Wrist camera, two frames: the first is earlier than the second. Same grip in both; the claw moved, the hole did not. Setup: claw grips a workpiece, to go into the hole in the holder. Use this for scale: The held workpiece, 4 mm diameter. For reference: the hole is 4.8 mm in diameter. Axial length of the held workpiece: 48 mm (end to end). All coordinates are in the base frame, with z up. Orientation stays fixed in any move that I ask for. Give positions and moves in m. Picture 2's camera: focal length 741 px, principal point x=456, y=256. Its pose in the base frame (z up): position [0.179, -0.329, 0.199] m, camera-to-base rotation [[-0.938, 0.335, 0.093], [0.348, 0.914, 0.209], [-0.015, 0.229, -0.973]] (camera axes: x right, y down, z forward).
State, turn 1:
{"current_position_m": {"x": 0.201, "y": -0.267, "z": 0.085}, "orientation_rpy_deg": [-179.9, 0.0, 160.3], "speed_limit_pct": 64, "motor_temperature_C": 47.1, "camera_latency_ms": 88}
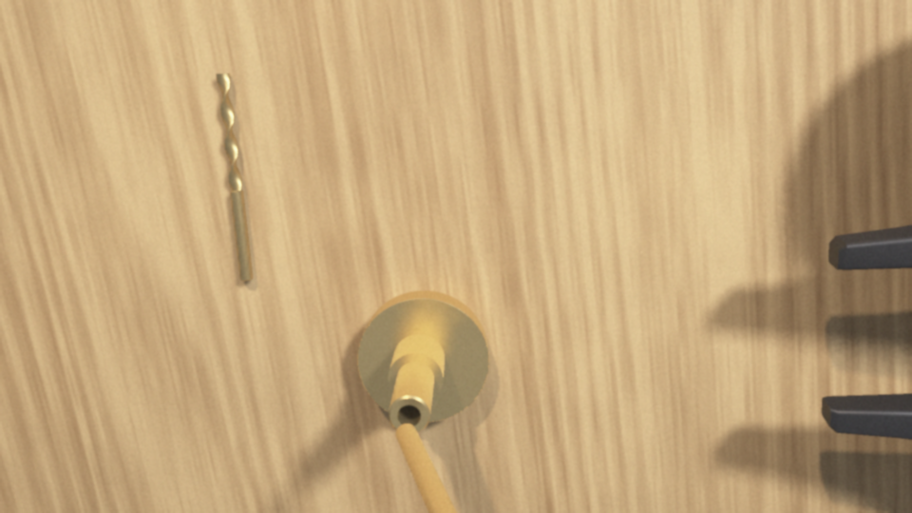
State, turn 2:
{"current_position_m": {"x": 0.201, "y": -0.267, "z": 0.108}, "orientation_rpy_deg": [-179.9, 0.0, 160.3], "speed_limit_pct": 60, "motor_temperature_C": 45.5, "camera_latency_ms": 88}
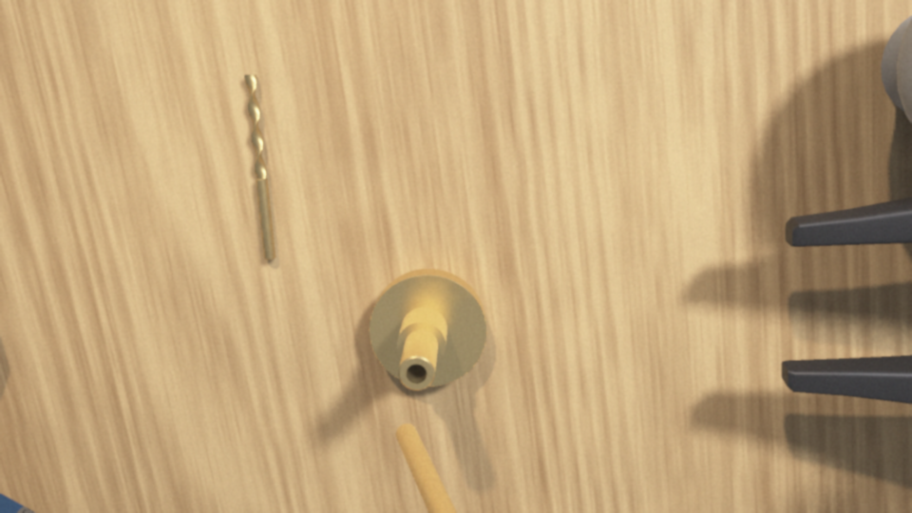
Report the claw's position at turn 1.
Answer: {"x": 0.201, "y": -0.267, "z": 0.085}

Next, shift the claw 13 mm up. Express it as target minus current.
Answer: {"x": 0.000, "y": 0.000, "z": 0.013}

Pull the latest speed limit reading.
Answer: 60%
